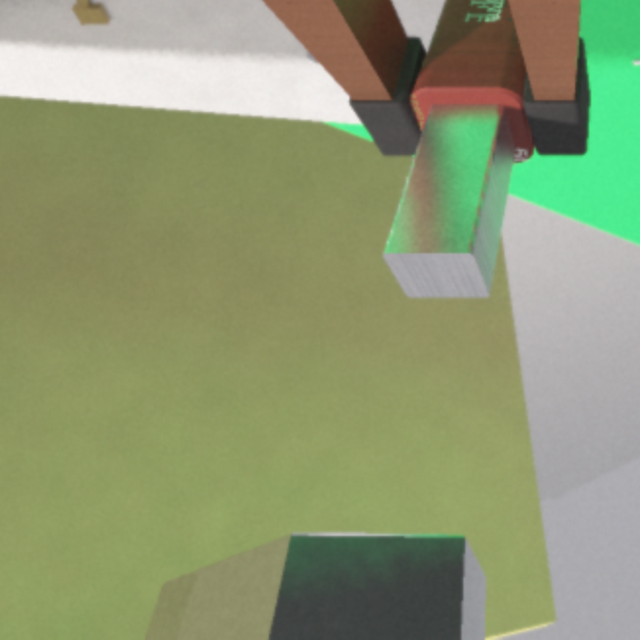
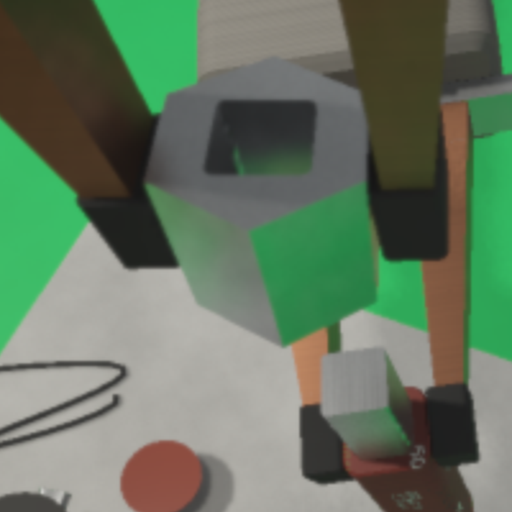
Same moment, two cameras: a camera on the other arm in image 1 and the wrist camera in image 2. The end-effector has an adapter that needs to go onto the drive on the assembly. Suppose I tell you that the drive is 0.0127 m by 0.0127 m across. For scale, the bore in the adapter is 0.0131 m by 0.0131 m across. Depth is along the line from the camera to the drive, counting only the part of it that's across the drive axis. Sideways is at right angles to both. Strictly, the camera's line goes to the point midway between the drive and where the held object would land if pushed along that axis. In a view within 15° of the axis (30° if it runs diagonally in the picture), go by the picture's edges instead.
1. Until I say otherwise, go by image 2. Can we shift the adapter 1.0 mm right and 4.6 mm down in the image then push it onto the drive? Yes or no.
No. Tilt the adapter's rear end 8 deg left and 6 deg down in the image, pivoting on its leading end. Roll it 4 deg counterclockwise, as seen from its rear end. Then make that move, and push it straight on.
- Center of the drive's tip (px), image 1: (438, 276)
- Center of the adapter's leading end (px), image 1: (343, 577)
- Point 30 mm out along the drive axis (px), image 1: (382, 504)
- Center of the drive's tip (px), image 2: (353, 380)
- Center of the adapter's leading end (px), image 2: (293, 262)
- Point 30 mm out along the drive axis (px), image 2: (309, 311)
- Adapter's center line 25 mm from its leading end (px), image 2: (266, 151)
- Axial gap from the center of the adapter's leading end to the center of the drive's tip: 37.7 mm
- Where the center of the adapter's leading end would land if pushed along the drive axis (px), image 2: (351, 358)
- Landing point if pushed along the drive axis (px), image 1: (427, 259)
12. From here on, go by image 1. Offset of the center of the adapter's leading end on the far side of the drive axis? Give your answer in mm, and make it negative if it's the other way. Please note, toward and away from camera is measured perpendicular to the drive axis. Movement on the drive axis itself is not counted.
-4.2
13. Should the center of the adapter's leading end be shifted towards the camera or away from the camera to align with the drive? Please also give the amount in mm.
Away, 4.2 mm
